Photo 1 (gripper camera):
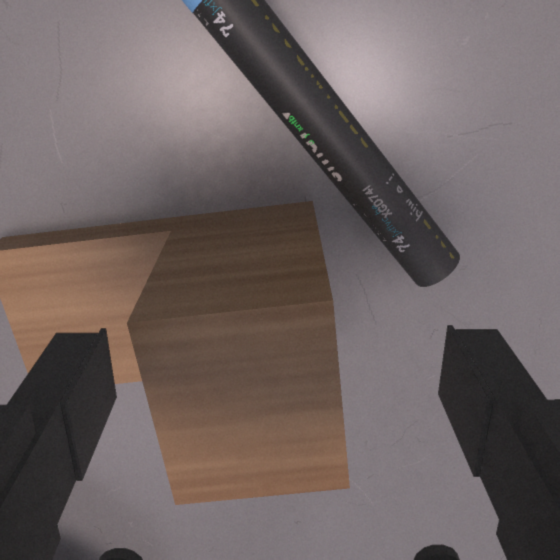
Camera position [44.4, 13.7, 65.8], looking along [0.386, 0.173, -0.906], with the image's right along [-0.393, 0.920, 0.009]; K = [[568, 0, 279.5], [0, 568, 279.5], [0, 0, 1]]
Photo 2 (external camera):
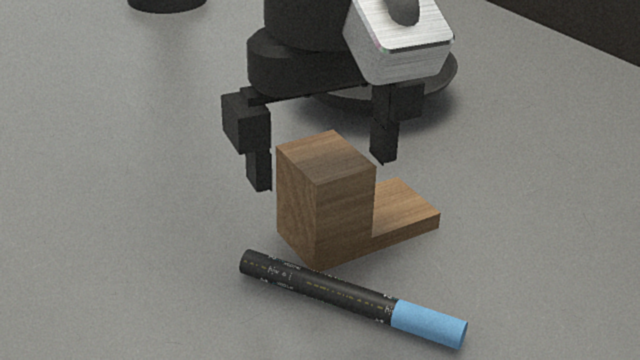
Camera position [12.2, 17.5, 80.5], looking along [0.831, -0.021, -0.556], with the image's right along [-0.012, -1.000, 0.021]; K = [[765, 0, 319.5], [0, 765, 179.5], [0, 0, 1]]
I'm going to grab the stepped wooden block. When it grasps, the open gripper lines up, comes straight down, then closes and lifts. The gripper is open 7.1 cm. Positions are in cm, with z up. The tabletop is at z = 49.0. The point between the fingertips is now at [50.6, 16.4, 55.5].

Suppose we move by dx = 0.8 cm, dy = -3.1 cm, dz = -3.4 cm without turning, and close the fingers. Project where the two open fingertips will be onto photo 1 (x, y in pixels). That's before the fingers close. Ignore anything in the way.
[21, 276] and [289, 274]

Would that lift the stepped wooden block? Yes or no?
No

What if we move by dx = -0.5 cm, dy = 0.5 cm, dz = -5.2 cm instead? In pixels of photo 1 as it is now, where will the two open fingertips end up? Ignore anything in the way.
[178, 259] and [417, 257]
